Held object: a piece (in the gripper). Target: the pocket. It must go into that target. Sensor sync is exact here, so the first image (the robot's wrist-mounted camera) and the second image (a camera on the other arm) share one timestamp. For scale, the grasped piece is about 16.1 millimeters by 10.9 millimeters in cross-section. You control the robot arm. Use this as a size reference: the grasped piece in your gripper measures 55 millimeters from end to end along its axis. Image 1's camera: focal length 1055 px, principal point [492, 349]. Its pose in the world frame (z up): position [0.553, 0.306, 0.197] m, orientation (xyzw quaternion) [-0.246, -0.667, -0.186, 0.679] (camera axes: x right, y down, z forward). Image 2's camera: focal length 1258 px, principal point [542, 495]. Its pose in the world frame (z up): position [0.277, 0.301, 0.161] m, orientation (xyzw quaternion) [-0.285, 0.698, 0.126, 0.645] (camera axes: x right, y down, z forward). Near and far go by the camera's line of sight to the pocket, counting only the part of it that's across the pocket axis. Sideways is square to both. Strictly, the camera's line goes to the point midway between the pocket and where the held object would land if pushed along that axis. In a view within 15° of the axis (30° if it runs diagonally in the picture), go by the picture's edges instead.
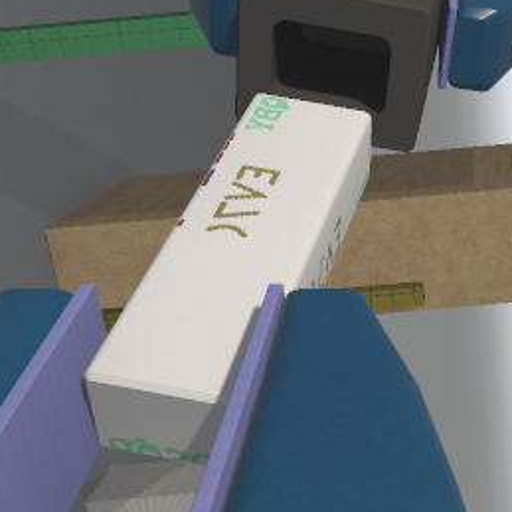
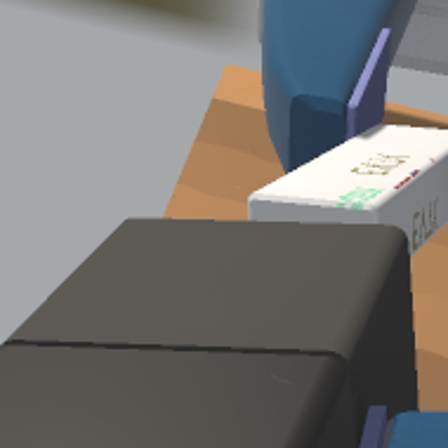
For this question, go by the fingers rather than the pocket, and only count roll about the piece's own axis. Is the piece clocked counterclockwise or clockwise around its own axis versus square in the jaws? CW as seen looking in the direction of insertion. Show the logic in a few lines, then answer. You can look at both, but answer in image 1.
Across its leading end, its midline runs from [261, 125] to [367, 144]
Square in the fingers, that would run from [261, 130] to [367, 139]
So it's rolled about 6° clockwise
=> clockwise

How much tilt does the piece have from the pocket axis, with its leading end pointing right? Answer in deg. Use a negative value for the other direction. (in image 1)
2

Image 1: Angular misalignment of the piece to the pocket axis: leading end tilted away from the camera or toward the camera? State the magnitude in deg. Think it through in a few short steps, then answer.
Leading end at [314, 135]
50 mm back along its center line: [184, 391]
If it were straight, that would be at [224, 348]
The difference has a component of 59.5 px away from the camera
At about 7.6 px/mm, that's 59.5 / 7.6 = 7.8 mm
Its tail end leans asin(7.8 / 50) = 9° that way, so its leading end points toward the camera
=> toward, 9°
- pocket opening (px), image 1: [330, 69]
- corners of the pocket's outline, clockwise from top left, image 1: [272, 17], [392, 38], [384, 118], [269, 98]
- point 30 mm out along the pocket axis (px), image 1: [292, 153]
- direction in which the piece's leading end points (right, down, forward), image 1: [0.14, -0.67, 0.72]
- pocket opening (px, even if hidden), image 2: [275, 330]
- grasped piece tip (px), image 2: [311, 245]
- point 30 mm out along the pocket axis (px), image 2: [337, 225]
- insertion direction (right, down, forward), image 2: [-0.08, 0.54, -0.84]
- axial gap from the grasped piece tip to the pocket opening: 23.5 mm
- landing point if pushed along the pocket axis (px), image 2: [259, 330]
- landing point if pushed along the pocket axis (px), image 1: [340, 71]
